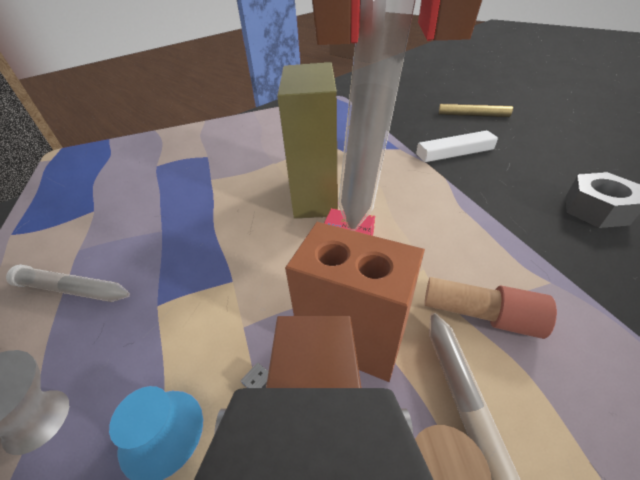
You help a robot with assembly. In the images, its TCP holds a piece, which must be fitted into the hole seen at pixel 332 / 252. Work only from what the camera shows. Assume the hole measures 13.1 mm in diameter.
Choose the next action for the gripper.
Tilt the piece's top 5 deg left, pivoting on its tip. Move the piece 7.7 mm left and 5.9 mm away from the camera. Then slide it straight in.
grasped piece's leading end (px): (352, 228)
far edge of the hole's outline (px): (332, 242)
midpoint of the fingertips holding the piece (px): (389, 32)
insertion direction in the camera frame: [0.06, 0.73, 0.69]
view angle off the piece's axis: 49 deg
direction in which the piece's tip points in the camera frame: [-0.03, 0.72, 0.69]
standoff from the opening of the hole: 19.1 mm
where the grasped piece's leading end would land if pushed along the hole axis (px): (351, 263)
